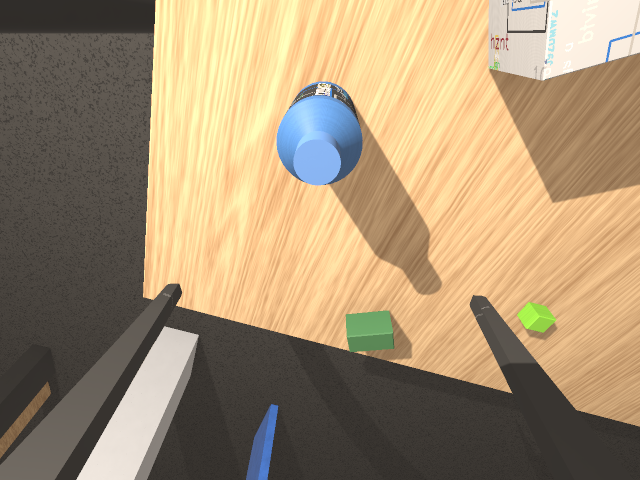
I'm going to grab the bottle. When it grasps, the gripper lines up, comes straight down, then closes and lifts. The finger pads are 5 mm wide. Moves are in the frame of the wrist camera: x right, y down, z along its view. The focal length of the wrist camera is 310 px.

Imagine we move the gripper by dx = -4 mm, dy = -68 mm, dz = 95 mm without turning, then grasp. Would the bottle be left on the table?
No.

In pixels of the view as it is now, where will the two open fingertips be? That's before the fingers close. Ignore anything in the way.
(243, 153) and (388, 157)

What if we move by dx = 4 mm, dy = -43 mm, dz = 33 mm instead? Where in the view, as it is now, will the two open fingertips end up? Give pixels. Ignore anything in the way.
(226, 173) and (442, 179)

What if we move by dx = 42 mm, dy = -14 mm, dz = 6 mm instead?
(316, 241) and (591, 251)

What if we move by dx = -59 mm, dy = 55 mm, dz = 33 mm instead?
(73, 408) and (287, 418)
